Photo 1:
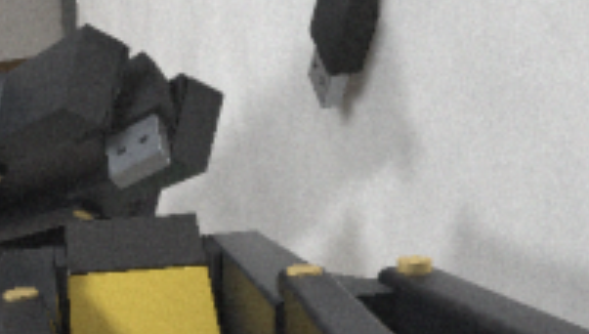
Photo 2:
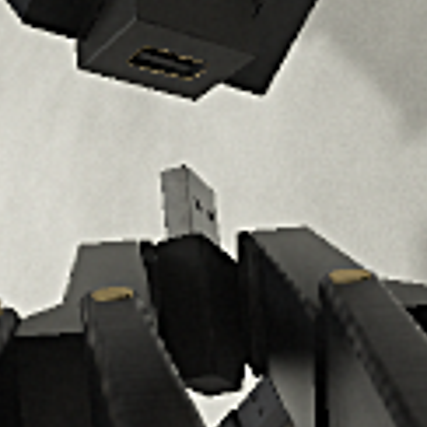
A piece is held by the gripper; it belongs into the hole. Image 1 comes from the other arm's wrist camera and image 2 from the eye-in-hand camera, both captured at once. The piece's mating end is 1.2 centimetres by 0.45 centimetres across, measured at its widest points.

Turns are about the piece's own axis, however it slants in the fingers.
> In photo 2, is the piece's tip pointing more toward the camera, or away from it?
away
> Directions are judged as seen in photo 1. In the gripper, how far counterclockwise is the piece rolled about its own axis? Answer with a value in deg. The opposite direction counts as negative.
-26
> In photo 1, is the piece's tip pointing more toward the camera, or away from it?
toward
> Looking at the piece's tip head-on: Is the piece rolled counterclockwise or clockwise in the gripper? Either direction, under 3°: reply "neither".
clockwise
